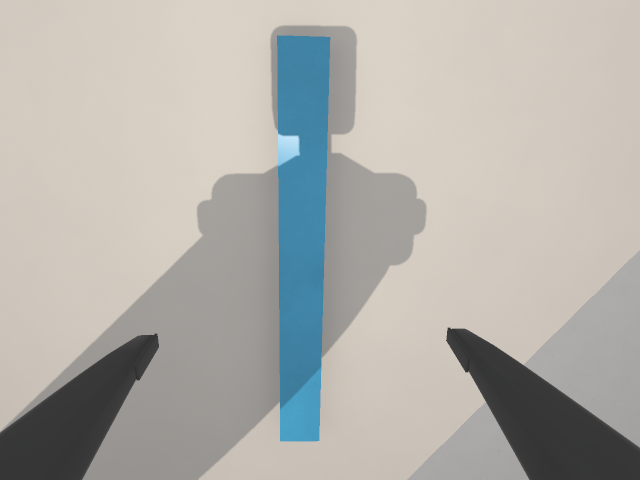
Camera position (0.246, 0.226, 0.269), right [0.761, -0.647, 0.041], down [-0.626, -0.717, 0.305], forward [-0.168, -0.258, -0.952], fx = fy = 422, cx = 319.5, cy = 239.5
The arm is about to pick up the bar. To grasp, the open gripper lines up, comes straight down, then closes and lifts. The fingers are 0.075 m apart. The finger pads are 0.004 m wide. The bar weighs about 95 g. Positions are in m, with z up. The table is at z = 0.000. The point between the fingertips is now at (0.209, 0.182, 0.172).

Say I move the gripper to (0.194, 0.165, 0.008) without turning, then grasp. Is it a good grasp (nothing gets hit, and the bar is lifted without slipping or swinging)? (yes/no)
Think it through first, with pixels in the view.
Open fingertips: (244, 235) and (360, 234)
Their height above the table: 0.008 m
Way in: clear.
The fingers overlap it by 0.005 m from their tips.
Width at the pads: 0.028 m
Once gripped, the pads press on it head-on.
Weight: about 95 g
Center of mass: (301, 266), 0.022 m horizontally from the middle of where it's gripped
The pads can hold that.
Answer: yes

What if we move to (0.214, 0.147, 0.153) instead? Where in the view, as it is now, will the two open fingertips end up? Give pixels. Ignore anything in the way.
(269, 371) and (500, 365)

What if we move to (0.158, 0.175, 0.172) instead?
(50, 463) and (316, 454)

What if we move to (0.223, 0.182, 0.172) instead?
(196, 307) and (490, 302)

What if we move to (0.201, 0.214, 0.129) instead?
(114, 225) and (336, 223)

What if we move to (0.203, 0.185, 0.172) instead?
(136, 346) and (424, 340)

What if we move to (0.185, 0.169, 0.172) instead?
(135, 423) and (405, 415)

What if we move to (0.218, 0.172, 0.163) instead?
(218, 330) and (482, 324)
